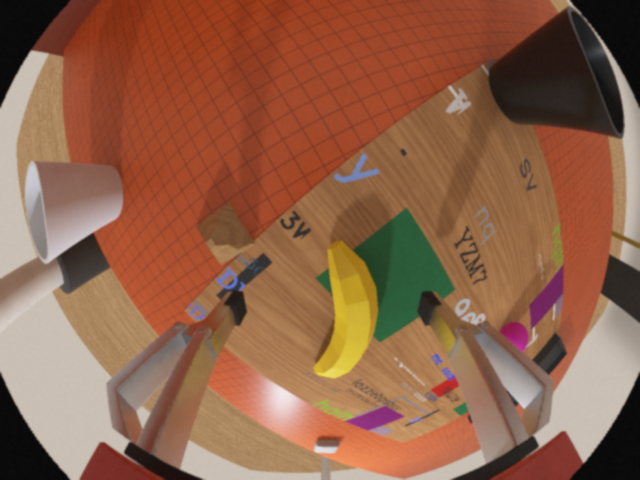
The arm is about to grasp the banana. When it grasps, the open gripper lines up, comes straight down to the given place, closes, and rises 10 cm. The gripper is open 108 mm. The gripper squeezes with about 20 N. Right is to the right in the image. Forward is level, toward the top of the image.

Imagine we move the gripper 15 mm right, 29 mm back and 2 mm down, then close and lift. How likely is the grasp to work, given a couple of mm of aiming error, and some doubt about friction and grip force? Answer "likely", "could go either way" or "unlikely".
could go either way
